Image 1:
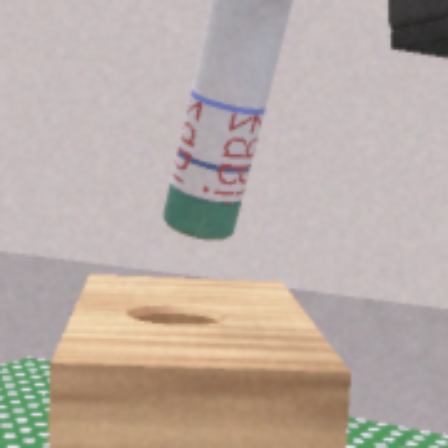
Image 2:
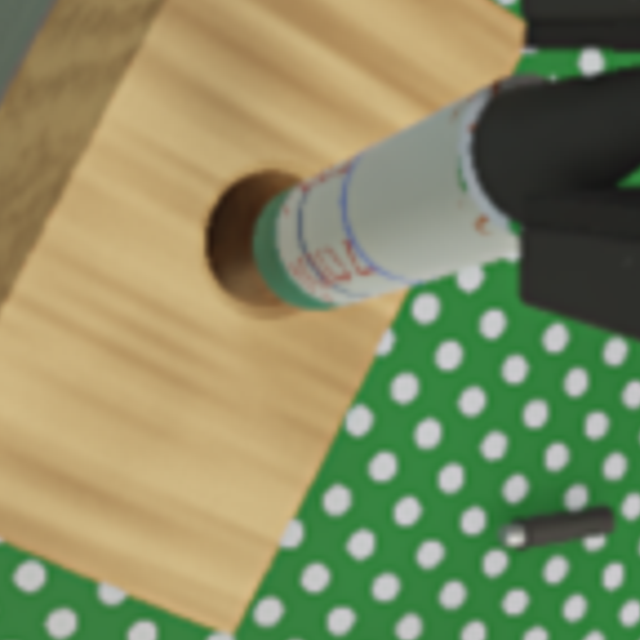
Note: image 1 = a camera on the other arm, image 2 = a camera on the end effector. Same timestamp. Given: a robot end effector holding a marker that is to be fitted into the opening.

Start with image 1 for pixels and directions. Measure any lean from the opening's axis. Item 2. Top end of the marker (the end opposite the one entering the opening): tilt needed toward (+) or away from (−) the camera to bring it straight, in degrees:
-12°
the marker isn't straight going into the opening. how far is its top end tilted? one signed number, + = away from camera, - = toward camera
-12°
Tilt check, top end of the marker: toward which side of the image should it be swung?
Left
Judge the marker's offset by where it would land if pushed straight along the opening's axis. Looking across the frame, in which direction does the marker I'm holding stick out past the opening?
To the right.
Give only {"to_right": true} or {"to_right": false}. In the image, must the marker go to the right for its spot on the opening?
{"to_right": false}
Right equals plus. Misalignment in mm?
3.7 mm
